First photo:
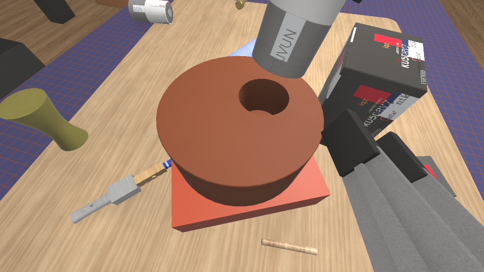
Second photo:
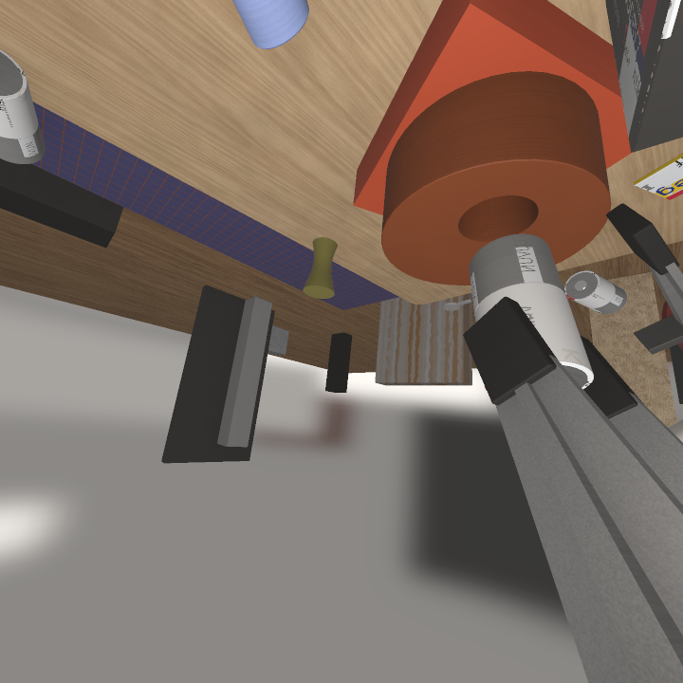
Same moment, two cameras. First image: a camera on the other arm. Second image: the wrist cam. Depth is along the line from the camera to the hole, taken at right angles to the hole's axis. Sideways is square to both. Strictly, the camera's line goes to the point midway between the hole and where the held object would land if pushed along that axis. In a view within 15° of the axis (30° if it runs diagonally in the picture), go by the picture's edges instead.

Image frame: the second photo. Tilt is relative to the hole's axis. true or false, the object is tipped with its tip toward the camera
false
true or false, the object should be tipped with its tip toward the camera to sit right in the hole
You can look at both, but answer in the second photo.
true
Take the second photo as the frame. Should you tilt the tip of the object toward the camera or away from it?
toward
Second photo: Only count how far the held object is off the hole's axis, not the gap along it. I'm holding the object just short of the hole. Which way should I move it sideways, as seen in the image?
Left.
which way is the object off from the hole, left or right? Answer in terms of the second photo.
right
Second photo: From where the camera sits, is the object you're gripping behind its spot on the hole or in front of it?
In front
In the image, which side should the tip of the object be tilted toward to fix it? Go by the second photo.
Right
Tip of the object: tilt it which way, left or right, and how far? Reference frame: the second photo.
7° to the right
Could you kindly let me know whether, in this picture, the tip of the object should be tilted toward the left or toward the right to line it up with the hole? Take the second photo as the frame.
The tip should be tilted toward the right.
